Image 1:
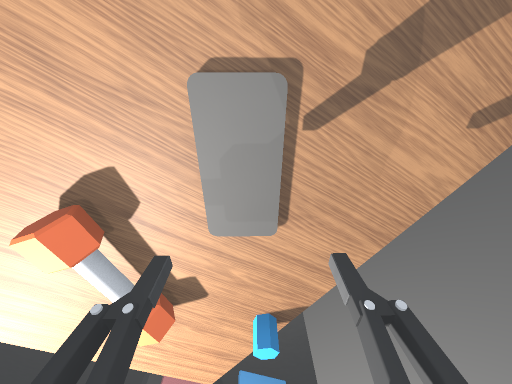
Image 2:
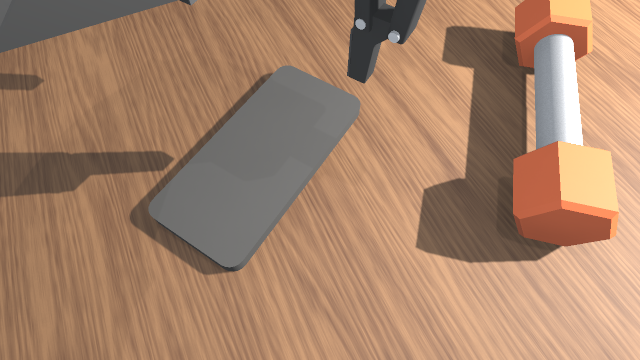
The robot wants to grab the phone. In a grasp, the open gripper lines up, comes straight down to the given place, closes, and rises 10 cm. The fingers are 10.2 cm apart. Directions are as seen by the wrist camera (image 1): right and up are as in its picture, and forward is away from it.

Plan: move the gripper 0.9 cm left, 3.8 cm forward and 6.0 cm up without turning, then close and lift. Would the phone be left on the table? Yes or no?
Yes

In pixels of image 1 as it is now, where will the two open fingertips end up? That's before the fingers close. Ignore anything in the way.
(180, 173) and (302, 172)

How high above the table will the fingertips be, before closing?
1.1 cm

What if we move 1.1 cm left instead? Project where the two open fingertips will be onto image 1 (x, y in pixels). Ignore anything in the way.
(154, 260) and (312, 258)

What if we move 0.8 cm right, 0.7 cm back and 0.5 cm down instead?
(179, 273) and (347, 271)
